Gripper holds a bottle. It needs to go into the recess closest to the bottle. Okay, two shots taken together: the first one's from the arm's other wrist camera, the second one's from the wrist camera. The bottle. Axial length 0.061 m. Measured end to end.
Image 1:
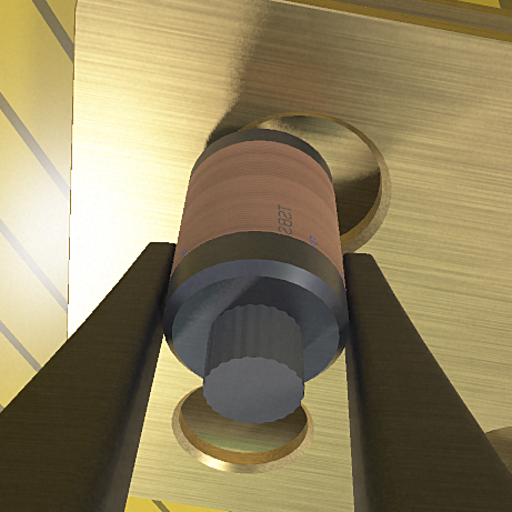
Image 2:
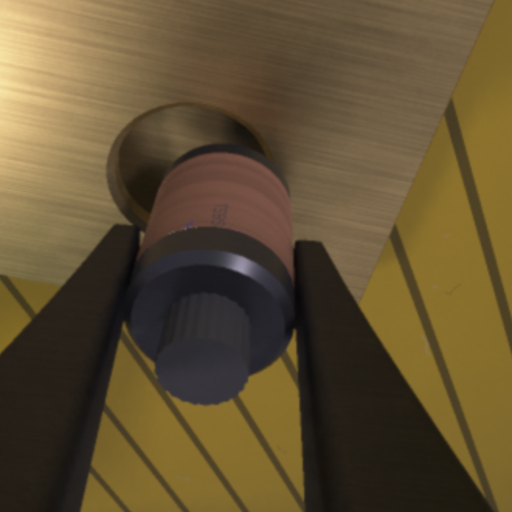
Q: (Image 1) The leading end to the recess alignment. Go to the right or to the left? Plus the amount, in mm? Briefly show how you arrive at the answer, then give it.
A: Leading end at [261, 186], recess at [298, 194]
Gap along the axis ≈ 2.5 mm
Pushed straight in, it lands at [261, 181]
Its miss has a component of 37.7 px to the left
Scale that way ≈ 4.09 px/mm
Offset = 37.7 / 4.09 = 9.2 mm
So: Right, 9.2 mm
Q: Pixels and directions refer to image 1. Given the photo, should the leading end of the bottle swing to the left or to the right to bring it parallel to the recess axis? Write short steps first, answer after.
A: Leading end at [261, 186]
50 mm back along its center line: [255, 343]
If it were straight, that would be at [246, 333]
The difference has a component of 8.9 px to the right
At about 5.54 px/mm, that's 8.9 / 5.54 = 1.6 mm
Its back end leans asin(1.6 / 50) = 2° that way, so its leading end points to the left
So: Right
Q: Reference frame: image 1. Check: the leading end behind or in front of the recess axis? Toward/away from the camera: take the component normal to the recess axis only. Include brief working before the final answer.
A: Image 1: leading end at [261, 186], recess at [298, 194]
Image 2: leading end at [224, 198], recess at [191, 180]
Let g be the gap along the axis, d the offset away from image 1's camera, and s the offset to the right in image 1
s ≈ -9.2 mm
In image 1 it looks -1.8 mm out along the axis: 0.54 g + 0.84 d + 0.04 s = -1.8
In image 2 it looks 3.4 mm out along the axis: 0.54 g - 0.84 d + 0.08 s = 3.4
Solving: g = 2.5 mm, d = -3.3 mm
So: In front
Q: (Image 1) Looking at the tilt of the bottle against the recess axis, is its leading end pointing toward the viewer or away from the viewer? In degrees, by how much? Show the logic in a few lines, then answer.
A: If it were straight, the bottle would be seen about 32° from end-on
It's seen about 35° from end-on
Its back end leans 35 - 32 = 3° away from the viewer, so its leading end points toward the viewer
So: Toward, 3°
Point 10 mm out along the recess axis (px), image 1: [298, 217]
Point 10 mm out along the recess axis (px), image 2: [187, 201]
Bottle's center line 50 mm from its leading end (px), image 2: [206, 330]
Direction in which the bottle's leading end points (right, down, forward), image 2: [0.08, -0.49, 0.87]
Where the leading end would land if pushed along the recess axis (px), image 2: [225, 193]
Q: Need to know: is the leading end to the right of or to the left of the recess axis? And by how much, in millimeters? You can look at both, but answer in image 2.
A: Right, 9.4 mm
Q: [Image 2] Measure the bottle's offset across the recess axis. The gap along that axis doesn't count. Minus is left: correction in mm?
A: -9.4 mm
